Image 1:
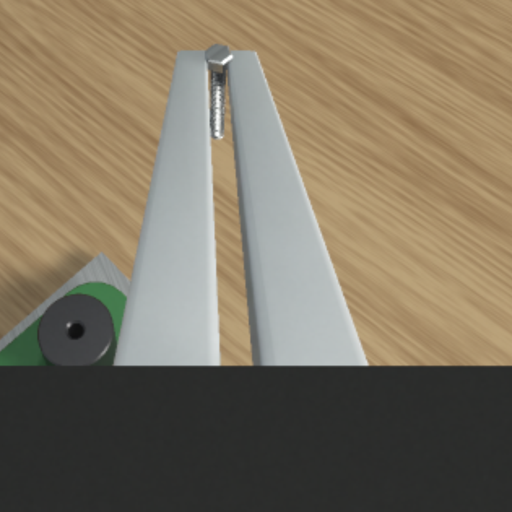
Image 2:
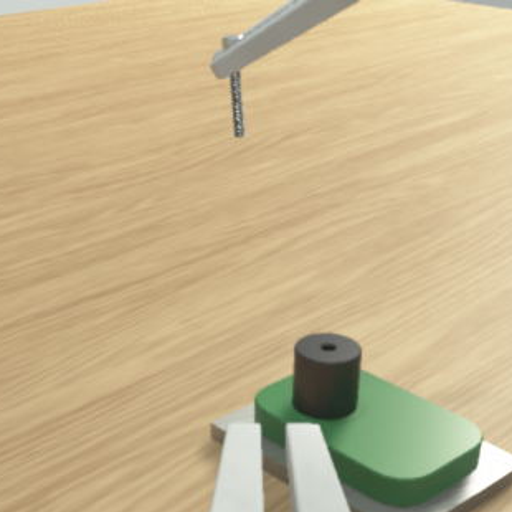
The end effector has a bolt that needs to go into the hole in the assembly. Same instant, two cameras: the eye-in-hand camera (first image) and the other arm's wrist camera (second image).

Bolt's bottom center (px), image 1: [216, 134]
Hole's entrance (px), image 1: [75, 329]
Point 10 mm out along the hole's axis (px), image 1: [70, 313]
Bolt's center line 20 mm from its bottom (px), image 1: [218, 69]
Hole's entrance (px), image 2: [328, 347]
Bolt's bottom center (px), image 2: [239, 136]
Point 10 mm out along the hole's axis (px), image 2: [330, 311]
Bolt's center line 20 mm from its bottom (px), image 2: [233, 56]
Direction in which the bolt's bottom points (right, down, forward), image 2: [0.07, 0.86, 0.50]
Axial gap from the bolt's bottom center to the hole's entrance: 44.3 mm
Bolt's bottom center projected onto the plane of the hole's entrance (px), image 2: [237, 293]
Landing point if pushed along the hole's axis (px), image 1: [212, 230]

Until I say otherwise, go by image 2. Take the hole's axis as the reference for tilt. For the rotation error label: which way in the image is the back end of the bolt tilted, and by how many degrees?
Left, 5°

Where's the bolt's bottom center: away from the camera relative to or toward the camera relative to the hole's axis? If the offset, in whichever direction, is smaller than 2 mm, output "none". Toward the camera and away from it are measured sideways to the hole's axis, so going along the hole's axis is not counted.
Away

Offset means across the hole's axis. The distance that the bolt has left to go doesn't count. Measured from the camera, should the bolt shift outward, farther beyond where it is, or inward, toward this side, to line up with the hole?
Inward
